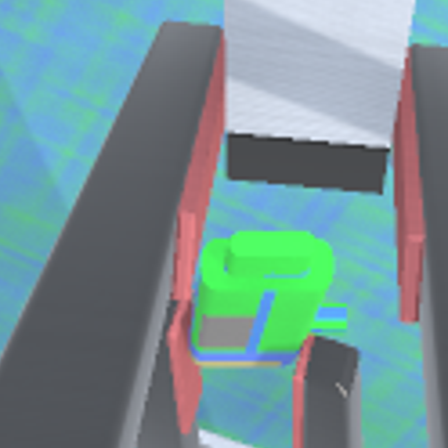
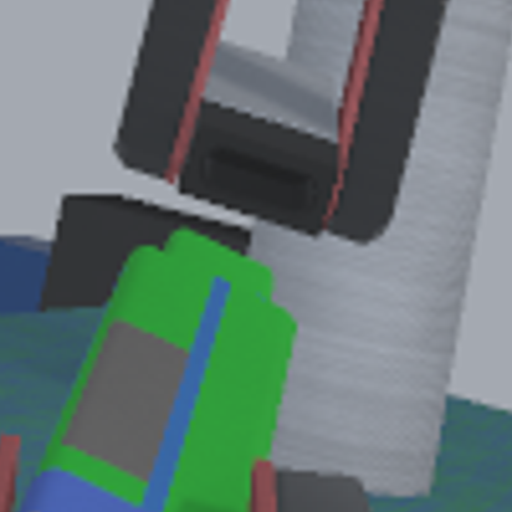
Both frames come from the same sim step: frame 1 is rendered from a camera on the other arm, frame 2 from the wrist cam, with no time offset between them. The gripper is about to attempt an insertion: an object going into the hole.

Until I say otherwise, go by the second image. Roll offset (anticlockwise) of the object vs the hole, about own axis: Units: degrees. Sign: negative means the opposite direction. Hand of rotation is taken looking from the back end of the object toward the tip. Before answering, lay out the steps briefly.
Across its tip, its midline runs from [172, 236] to [271, 282]
Matched to the hole, that would run from [171, 241] to [273, 277]
So it's rolled about 6° clockwise
Final answer: -6
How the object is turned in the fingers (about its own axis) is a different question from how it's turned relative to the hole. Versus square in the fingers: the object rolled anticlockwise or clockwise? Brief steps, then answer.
Across its tip, its midline runs from [172, 236] to [271, 282]
Square in the fingers, that would run from [169, 251] to [275, 267]
So it's rolled about 18° clockwise
Final answer: Clockwise
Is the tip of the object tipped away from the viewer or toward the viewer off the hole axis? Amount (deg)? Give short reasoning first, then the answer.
If it were straight, the object would be seen about 19° from end-on
It's seen about 25° from end-on
Its back end leans 25 - 19 = 6° away from the viewer, so its tip points toward the viewer
Final answer: Toward, 6 deg
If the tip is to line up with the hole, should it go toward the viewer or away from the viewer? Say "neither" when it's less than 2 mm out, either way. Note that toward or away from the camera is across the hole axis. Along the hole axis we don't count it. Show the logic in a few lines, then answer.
The second image: tip at [221, 259], hole at [258, 181]
The first image: tip at [273, 244], hole at [307, 148]
Let g be the gap along the axis, d the offset away from the second image's camera, and s the offset to the right in the second image
s ≈ -3.2 mm
In the second image it looks 7.9 mm out along the axis: 0.29 g + 0.96 d + 0.02 s = 7.9
In the first image it looks 11.2 mm out along the axis: 0.39 g - 0.9 d + 0.2 s = 11.2
Solving: g = 29.2 mm, d = -0.5 mm
Final answer: neither
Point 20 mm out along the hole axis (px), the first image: [301, 219]
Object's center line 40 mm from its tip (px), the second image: [155, 466]
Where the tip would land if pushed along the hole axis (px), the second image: [230, 174]
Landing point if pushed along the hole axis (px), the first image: [278, 144]
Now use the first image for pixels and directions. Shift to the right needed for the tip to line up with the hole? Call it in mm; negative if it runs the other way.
3.3
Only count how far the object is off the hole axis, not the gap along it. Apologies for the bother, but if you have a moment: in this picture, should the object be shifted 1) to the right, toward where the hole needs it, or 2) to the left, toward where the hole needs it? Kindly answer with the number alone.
1
